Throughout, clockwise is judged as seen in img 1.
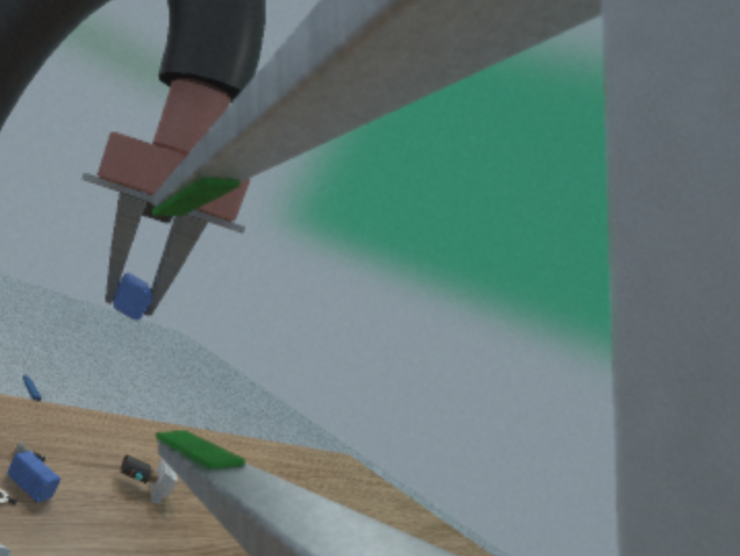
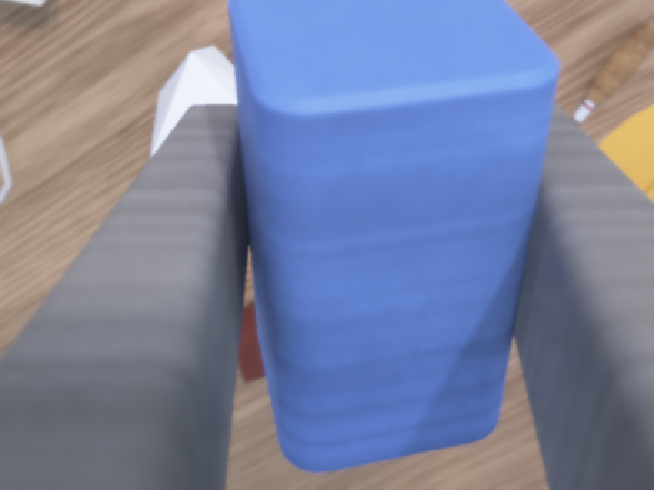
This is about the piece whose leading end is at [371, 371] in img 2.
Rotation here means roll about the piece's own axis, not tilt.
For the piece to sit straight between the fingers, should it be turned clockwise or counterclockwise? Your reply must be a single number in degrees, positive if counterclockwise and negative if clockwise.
12
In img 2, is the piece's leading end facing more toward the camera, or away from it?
away
